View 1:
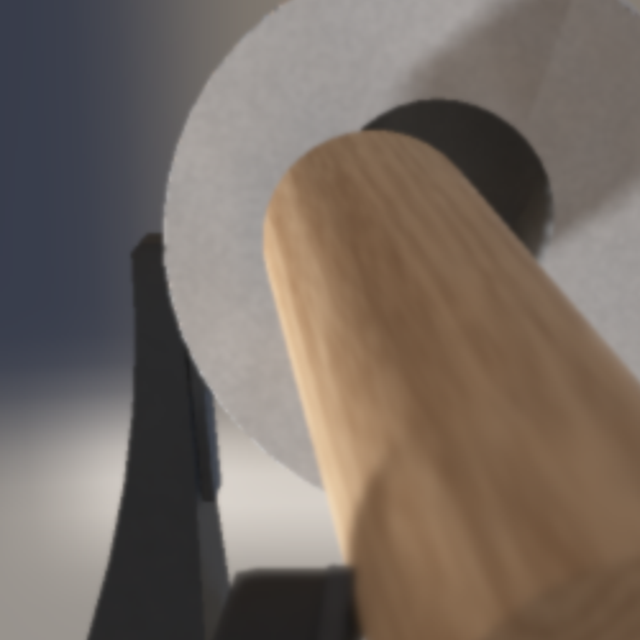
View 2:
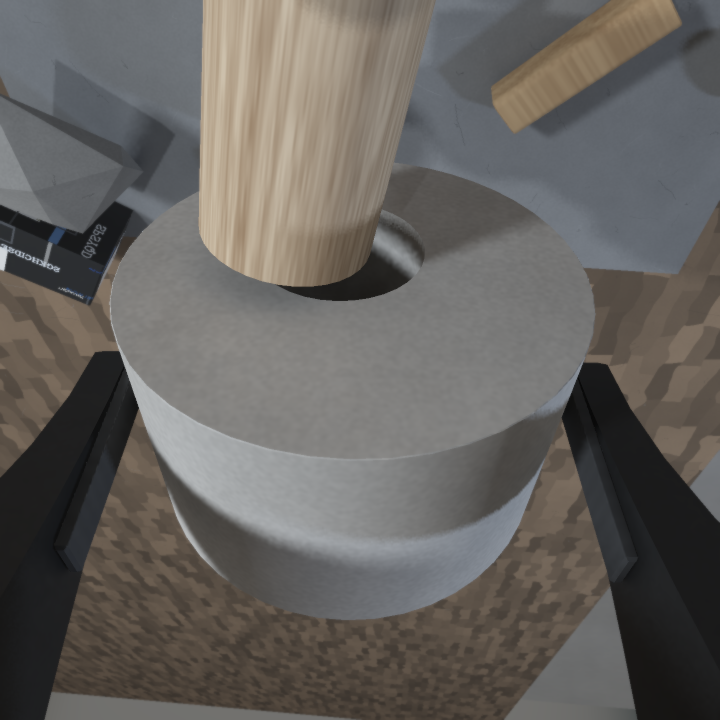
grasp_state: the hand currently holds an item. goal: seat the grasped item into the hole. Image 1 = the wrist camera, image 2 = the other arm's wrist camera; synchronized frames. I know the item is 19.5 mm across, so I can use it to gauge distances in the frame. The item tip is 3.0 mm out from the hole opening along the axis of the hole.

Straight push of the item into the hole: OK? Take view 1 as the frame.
No. Swing the item's rear end 10 deg to the left, pivoting on its tip. Move the item 5.9 mm to the right and 1.6 mm toward the top of the picture. Then slide it straight in.
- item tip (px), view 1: [375, 241]
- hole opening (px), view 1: [441, 214]
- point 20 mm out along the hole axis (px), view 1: [439, 271]
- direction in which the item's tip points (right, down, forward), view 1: [-0.28, -0.41, 0.87]
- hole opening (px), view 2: [339, 246]
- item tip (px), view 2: [287, 231]
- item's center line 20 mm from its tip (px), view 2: [312, 48]
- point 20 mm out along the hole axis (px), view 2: [339, 72]
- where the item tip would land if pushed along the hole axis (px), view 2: [288, 254]
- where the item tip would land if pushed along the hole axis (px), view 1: [377, 233]
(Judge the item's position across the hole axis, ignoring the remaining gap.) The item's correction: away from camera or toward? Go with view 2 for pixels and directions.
Away from the camera.
